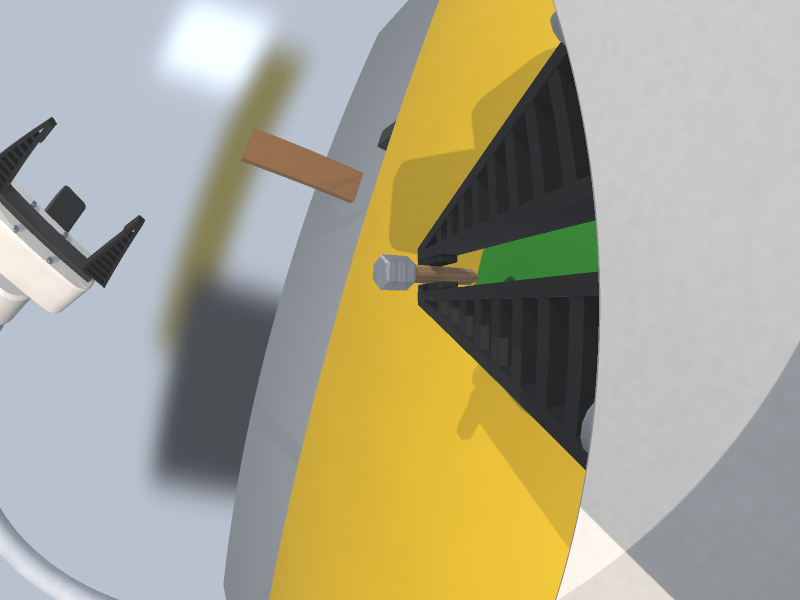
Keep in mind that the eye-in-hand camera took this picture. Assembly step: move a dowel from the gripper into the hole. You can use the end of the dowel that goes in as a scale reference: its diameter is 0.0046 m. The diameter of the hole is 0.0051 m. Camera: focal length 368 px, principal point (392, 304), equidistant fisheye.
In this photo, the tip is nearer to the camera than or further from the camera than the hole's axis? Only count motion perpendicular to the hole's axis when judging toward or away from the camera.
further
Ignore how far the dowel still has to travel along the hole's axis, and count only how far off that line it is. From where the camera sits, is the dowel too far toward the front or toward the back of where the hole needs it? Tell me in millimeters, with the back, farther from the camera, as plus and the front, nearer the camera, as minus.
+6 mm
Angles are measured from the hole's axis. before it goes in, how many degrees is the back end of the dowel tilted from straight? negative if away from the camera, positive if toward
+7°
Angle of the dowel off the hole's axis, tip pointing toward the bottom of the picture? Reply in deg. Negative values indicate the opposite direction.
-14
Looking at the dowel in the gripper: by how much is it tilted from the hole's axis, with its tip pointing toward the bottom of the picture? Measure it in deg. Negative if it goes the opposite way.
-14
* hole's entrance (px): (508, 285)
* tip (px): (475, 277)
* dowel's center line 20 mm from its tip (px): (417, 273)
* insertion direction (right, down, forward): [0.84, 0.27, 0.47]
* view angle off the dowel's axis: 47°
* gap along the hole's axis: 7 mm
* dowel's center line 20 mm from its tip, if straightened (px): (418, 252)
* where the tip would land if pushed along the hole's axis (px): (492, 284)
